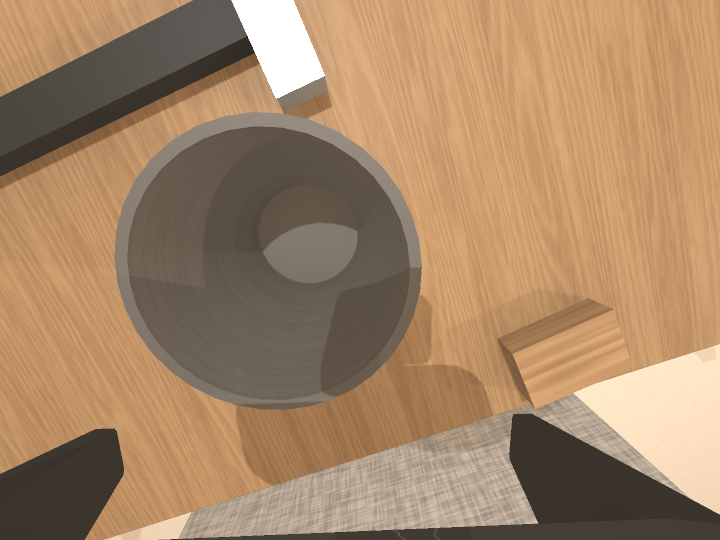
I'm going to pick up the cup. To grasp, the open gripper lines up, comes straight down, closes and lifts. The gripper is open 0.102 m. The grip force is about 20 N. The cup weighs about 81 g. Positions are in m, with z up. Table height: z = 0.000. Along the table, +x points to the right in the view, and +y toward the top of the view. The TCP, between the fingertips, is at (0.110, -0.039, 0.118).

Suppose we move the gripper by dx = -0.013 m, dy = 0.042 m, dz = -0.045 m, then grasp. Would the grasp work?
Yes.
